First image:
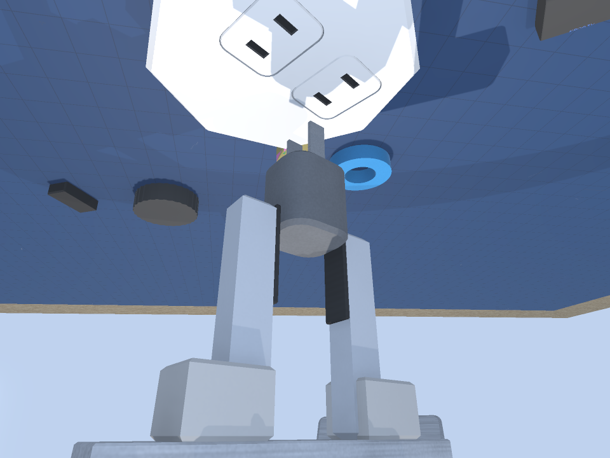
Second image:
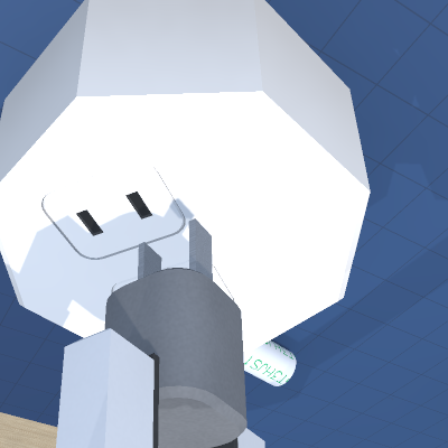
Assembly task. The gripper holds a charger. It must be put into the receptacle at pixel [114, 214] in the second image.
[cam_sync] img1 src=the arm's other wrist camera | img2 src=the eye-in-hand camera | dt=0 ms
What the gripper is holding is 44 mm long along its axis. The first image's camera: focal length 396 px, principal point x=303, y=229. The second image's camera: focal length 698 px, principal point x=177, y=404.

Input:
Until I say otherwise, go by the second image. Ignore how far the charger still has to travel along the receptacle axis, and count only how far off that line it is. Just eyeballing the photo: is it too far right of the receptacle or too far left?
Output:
It's too far right.

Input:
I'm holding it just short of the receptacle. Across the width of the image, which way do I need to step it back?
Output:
To the left.

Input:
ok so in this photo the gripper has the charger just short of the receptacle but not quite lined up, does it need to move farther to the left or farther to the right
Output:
farther to the left

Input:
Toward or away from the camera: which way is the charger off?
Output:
Toward the camera

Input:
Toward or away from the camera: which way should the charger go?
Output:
Away from the camera

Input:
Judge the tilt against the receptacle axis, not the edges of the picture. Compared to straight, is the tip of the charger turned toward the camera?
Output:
Yes

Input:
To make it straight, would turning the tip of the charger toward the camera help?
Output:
No

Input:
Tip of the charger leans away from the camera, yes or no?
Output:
No

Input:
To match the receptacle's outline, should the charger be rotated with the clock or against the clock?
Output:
with

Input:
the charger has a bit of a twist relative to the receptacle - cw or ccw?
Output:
ccw

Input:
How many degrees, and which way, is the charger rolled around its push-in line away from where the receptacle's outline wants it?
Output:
9.2° counterclockwise.
